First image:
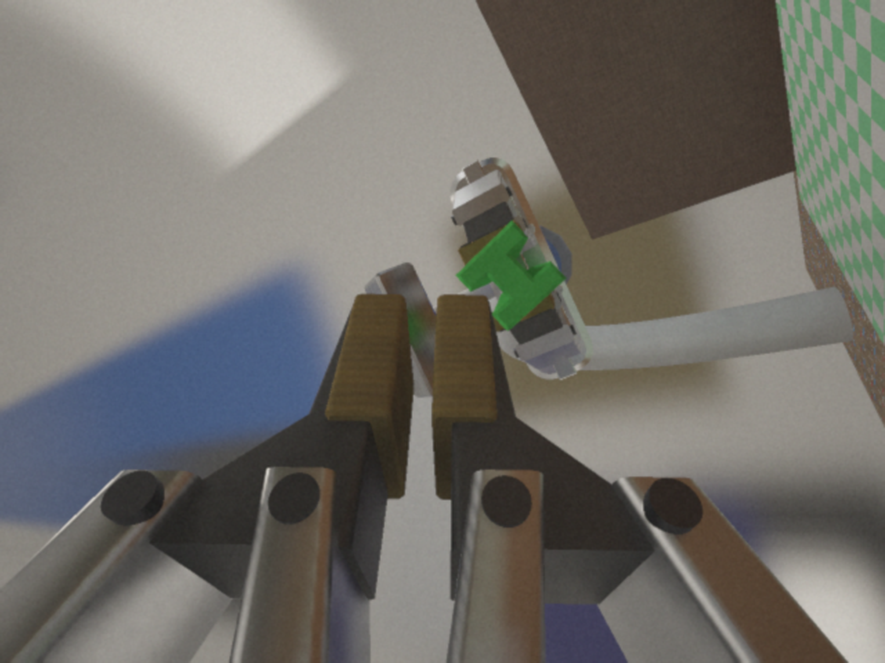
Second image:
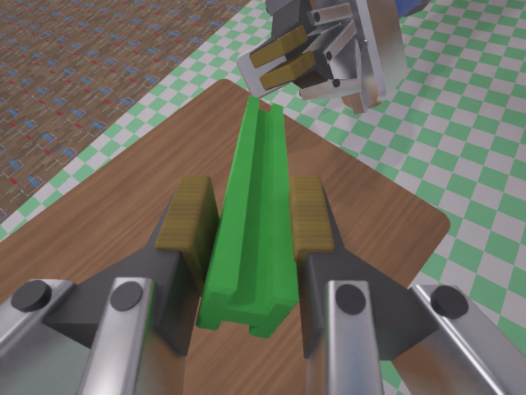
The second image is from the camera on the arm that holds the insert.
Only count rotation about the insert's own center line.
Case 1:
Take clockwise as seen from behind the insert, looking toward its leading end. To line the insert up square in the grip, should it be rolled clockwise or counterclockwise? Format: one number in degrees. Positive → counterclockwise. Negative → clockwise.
18

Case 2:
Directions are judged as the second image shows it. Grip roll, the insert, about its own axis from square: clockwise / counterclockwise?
Clockwise
